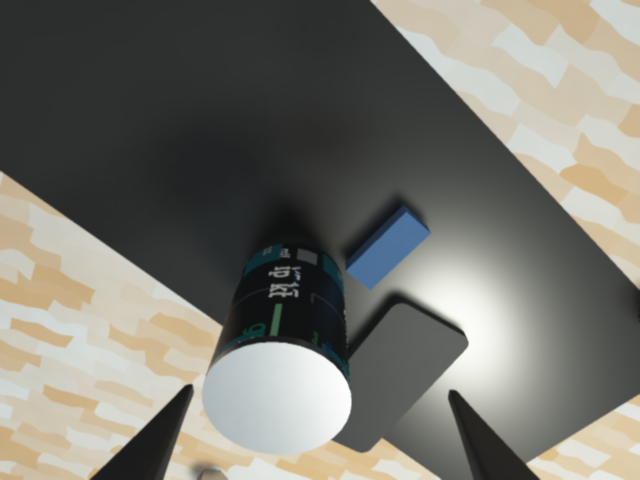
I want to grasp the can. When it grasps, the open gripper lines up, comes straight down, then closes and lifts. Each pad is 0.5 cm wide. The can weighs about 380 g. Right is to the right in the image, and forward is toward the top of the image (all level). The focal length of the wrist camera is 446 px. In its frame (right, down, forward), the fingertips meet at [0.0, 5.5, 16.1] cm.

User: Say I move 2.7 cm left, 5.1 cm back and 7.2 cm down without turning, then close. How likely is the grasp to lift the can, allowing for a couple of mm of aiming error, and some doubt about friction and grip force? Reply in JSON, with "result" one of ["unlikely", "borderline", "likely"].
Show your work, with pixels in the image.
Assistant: Open fingertips: [191, 363] and [356, 367]
Their height above the table: 8.1 cm
Way in: clear.
The fingers overlap it by 2.9 cm from their tips.
Width at the pads: 7.3 cm
Once gripped, the pads press on it head-on.
Weight: about 380 g
Center of mass: [285, 334], 0.2 cm horizontally from the middle of where it's gripped
The pads can hold that.
Answer: {"result": "likely"}
